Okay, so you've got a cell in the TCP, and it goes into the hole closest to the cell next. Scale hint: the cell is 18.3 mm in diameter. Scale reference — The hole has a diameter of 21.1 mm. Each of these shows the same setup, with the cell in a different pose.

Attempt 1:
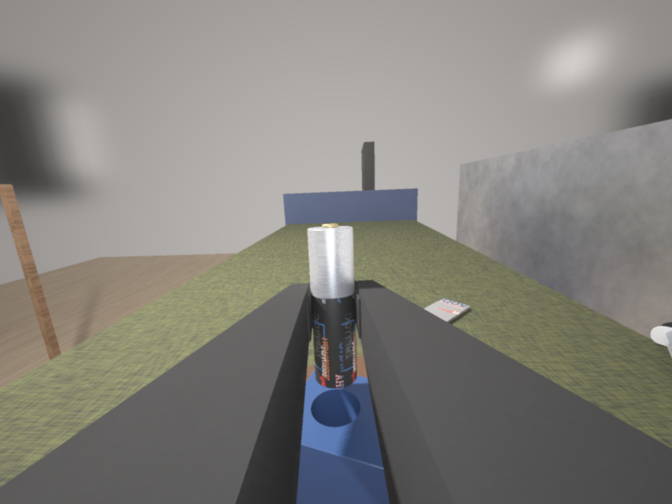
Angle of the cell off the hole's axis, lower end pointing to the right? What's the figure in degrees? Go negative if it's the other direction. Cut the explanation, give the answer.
0
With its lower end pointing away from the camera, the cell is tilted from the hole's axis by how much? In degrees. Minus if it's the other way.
-4
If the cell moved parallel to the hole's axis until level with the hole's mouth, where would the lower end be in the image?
(337, 397)

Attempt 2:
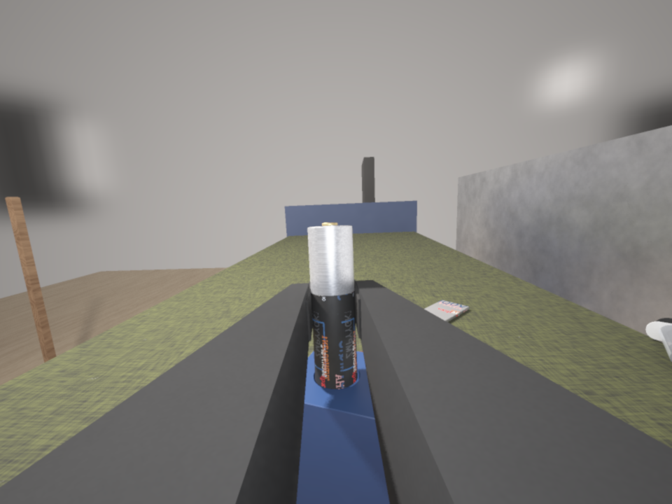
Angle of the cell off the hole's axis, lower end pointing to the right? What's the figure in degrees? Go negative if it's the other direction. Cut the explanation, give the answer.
0
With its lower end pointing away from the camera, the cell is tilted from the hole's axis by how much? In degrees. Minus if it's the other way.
-5
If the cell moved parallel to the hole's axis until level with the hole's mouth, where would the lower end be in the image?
(336, 382)

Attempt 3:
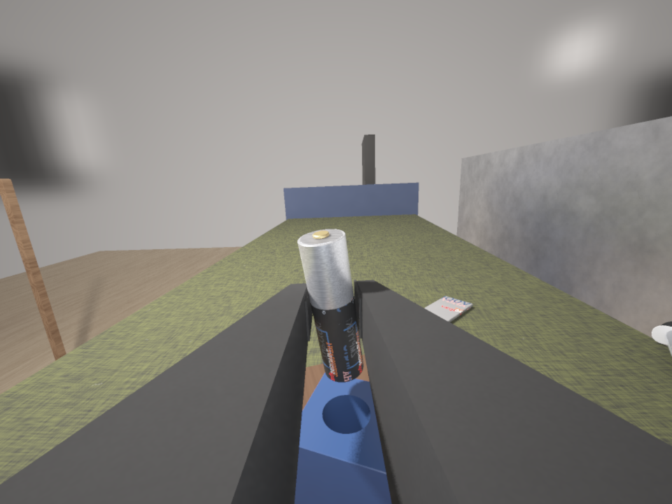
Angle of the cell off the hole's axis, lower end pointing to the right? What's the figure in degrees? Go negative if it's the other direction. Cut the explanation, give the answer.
6
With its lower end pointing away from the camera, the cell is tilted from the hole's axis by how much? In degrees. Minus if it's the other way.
8
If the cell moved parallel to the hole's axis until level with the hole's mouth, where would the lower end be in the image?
(345, 392)

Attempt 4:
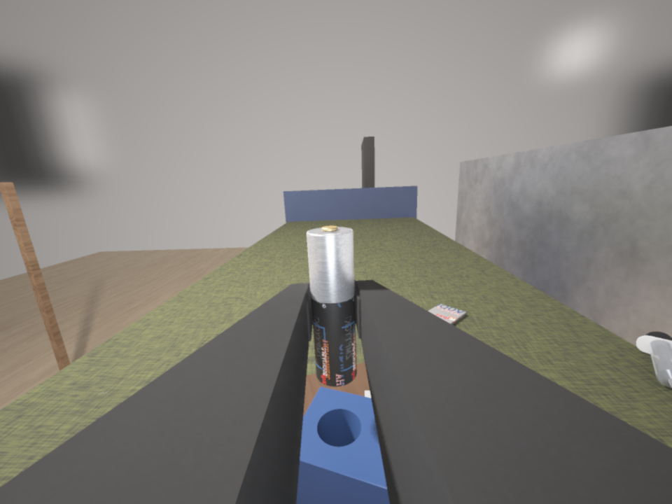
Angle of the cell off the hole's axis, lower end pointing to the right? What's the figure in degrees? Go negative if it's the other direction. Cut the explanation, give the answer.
0
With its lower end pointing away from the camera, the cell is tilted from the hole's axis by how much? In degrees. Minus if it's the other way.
0
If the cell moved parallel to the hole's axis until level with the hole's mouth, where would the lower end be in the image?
(339, 426)

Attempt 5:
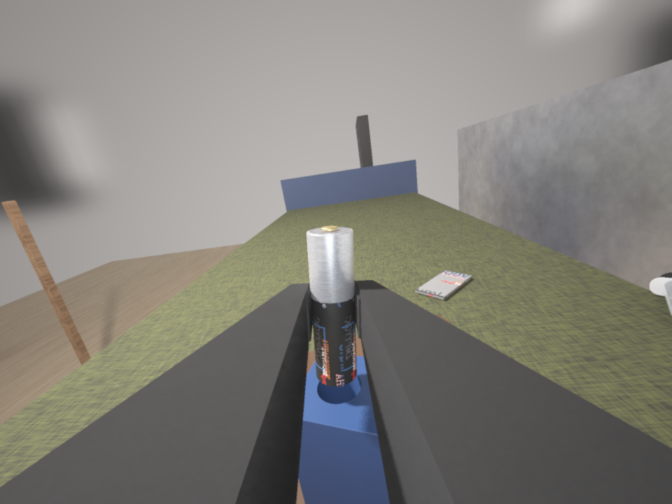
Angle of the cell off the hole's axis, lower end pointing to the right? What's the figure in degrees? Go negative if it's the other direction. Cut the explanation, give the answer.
-6
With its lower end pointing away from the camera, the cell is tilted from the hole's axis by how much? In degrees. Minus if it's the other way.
-2
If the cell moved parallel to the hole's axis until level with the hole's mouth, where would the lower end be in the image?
(339, 390)

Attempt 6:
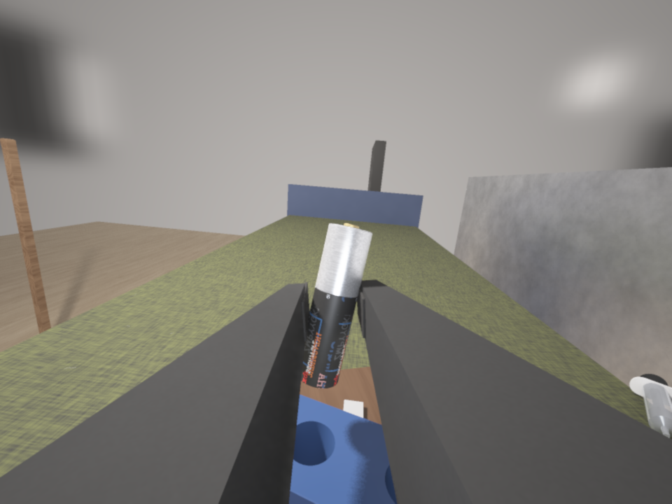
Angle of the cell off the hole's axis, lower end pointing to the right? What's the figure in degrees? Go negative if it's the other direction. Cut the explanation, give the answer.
-8
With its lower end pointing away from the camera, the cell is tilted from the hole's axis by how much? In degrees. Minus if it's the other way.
-10
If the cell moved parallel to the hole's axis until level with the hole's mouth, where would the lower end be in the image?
(313, 429)

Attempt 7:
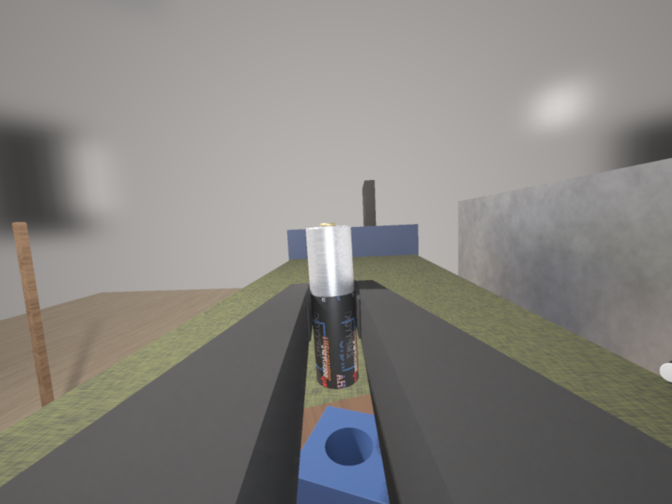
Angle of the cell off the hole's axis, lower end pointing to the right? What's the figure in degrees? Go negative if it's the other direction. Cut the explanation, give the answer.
1
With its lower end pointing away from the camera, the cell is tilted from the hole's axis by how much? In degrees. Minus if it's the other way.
0
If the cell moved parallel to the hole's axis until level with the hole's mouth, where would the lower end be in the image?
(340, 442)

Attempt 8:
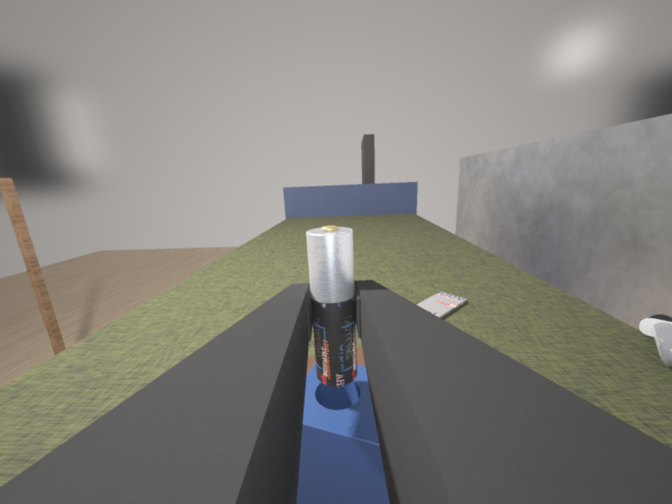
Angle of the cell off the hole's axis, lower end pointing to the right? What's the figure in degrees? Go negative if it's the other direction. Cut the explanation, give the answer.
0
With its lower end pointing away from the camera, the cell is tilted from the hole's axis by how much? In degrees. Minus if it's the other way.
0
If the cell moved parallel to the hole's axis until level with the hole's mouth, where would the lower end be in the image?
(337, 394)
